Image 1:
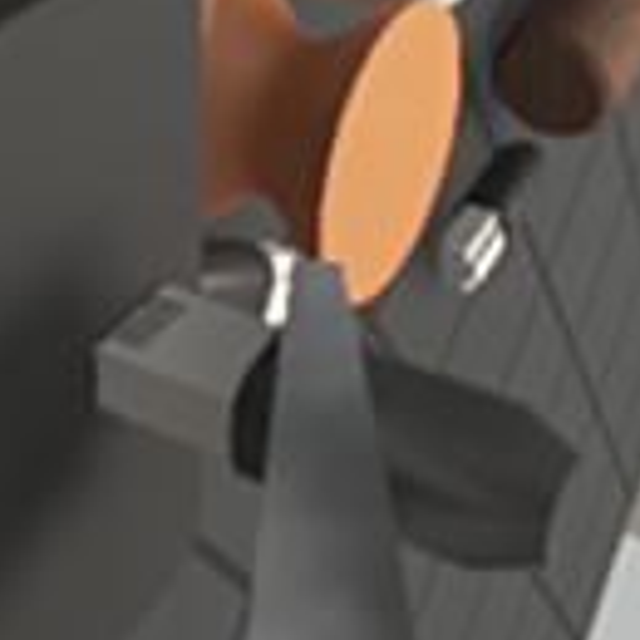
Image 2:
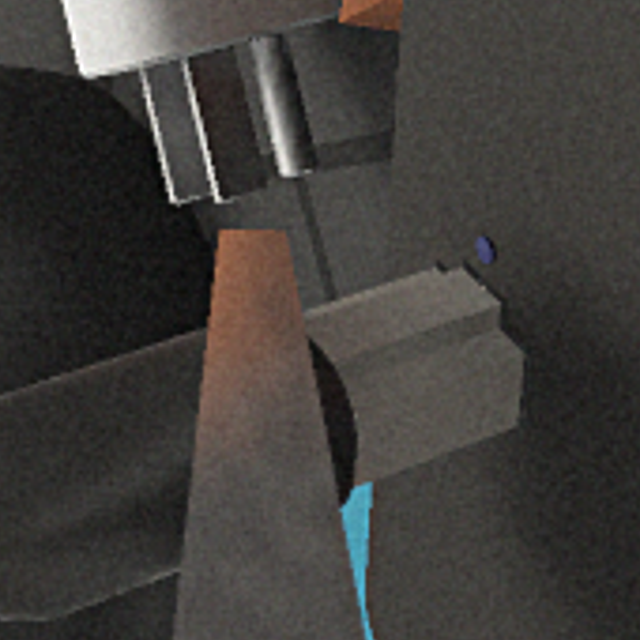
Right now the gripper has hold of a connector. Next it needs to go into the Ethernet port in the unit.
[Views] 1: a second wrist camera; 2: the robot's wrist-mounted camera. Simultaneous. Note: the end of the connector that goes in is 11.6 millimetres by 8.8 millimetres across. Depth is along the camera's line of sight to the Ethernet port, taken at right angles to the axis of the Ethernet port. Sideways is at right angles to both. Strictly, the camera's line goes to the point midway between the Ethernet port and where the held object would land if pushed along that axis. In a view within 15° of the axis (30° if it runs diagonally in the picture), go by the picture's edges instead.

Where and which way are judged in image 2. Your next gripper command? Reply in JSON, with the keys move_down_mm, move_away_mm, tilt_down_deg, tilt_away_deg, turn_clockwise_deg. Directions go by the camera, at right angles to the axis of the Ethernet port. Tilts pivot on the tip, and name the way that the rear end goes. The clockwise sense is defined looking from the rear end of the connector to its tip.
{"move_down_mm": 0.0, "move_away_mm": 0.0, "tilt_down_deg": 0, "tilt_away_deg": 0, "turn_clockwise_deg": 0}
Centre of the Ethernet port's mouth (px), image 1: (129, 341)
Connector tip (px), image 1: (130, 342)
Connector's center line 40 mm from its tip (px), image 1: (519, 494)
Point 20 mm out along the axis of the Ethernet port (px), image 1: (312, 413)
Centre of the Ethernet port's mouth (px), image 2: (480, 343)
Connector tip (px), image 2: (478, 344)
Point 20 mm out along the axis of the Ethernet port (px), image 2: (249, 425)
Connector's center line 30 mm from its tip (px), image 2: (122, 471)
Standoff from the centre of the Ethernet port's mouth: 0 mm
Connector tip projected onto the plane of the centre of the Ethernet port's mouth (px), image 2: (480, 343)
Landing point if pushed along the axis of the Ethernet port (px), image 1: (129, 341)
